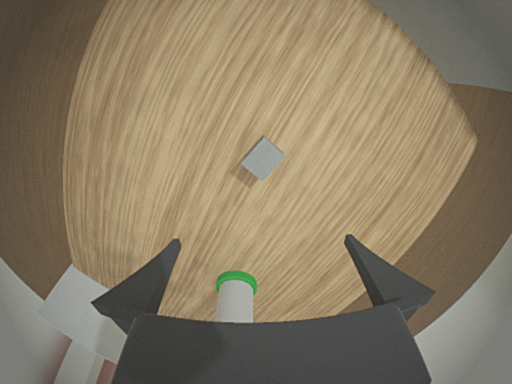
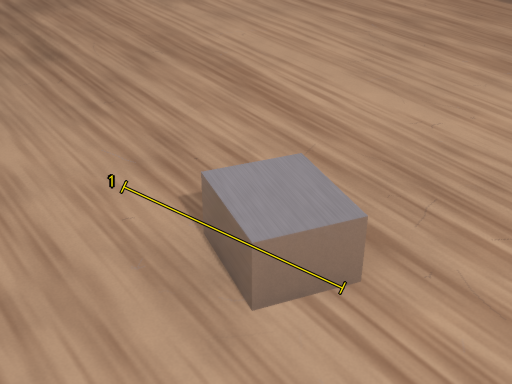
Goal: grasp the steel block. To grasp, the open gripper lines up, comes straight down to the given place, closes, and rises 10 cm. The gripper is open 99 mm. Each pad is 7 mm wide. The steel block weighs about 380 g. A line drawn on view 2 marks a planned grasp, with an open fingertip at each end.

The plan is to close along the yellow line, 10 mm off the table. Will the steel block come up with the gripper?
No
